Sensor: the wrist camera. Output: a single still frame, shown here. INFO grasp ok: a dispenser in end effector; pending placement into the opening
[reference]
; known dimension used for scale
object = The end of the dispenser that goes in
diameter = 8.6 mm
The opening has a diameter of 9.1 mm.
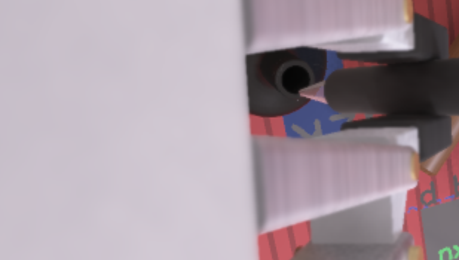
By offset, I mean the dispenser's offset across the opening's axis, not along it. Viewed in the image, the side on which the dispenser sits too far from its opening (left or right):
Left
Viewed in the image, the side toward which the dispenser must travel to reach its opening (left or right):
Right
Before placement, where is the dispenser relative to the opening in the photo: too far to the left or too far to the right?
It's too far to the left.
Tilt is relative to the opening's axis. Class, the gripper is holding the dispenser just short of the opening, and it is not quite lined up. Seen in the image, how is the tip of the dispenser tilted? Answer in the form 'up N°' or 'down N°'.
down 10°
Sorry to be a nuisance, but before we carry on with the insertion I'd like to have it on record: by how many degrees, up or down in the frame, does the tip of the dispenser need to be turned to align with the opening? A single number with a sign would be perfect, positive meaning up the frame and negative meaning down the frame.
+10°
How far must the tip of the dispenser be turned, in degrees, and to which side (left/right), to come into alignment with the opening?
11 degrees, right
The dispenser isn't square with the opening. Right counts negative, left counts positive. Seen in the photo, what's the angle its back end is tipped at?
-11°
